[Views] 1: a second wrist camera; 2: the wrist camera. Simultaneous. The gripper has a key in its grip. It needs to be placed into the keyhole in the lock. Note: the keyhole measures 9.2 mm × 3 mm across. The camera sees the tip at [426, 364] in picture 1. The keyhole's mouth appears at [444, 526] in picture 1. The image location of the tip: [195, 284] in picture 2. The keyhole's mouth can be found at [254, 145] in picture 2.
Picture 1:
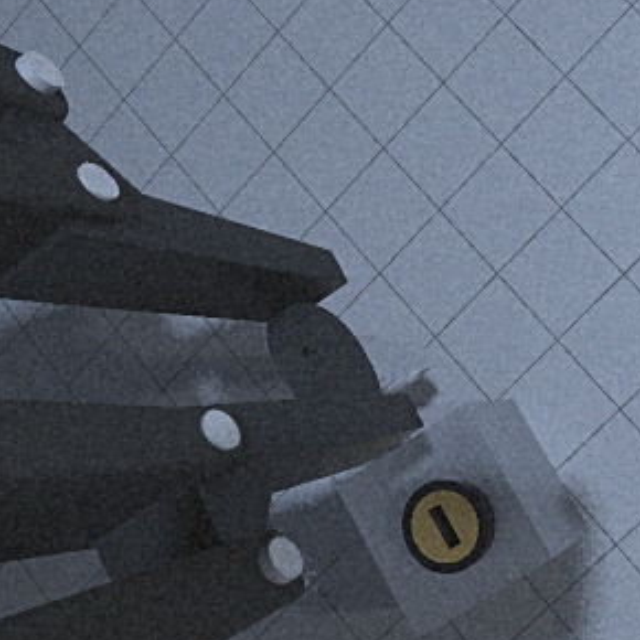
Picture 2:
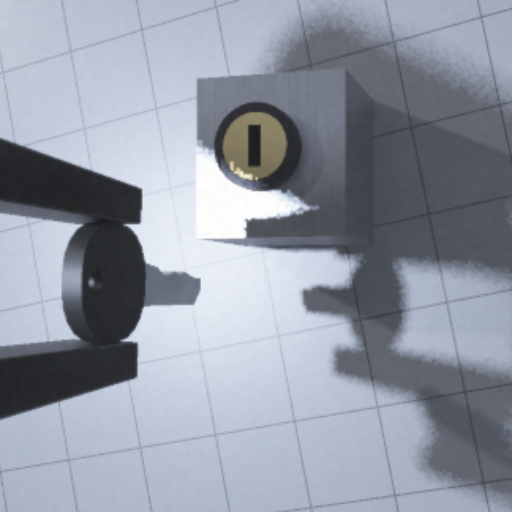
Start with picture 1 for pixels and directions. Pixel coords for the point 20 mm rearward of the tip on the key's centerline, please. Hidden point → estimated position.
[376, 364]
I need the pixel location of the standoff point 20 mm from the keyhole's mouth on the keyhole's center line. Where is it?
[396, 546]
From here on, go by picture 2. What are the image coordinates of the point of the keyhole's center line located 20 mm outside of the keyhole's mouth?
[217, 126]
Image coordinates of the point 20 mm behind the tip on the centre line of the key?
[150, 283]
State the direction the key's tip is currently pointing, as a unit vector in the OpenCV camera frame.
[0.23, 0.02, 0.97]
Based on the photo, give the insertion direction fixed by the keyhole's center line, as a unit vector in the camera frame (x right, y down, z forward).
[0.23, 0.02, 0.97]
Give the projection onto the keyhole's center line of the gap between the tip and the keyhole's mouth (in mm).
0.2
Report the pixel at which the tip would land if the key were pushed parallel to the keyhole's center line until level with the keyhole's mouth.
[195, 284]
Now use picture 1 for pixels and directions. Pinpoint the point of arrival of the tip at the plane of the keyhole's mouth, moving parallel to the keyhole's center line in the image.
[426, 364]
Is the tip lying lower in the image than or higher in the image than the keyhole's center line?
Higher
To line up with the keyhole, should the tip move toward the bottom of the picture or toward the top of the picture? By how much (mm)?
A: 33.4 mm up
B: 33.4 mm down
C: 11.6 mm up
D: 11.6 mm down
B
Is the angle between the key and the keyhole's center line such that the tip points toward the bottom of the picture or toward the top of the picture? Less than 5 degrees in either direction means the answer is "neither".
neither
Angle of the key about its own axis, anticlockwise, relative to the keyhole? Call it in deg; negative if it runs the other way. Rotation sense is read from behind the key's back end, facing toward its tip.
-1.4
